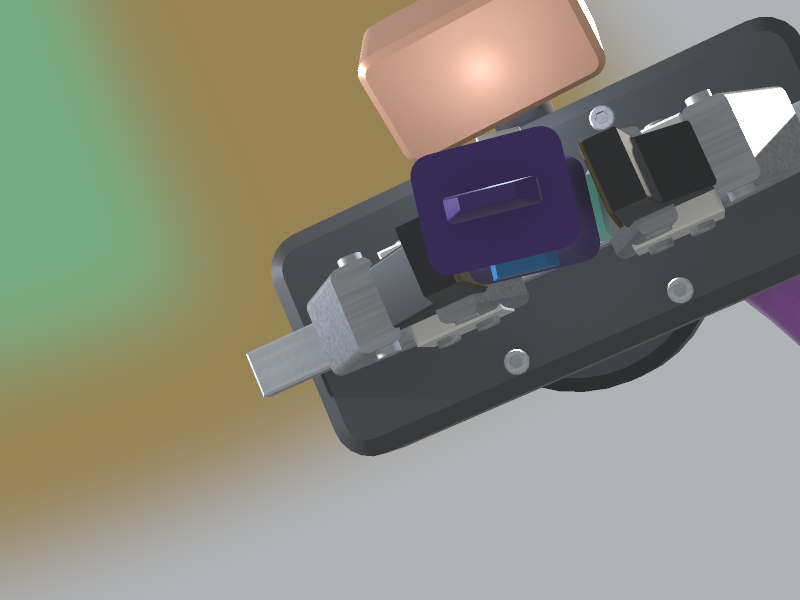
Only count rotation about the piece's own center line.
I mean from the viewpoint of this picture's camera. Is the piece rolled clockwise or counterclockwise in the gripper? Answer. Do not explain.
Clockwise
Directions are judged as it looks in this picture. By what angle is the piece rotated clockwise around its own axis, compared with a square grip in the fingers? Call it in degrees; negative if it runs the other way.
11
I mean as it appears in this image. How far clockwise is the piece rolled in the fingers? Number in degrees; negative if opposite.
11
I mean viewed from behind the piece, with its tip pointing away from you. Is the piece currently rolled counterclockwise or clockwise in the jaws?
Counterclockwise
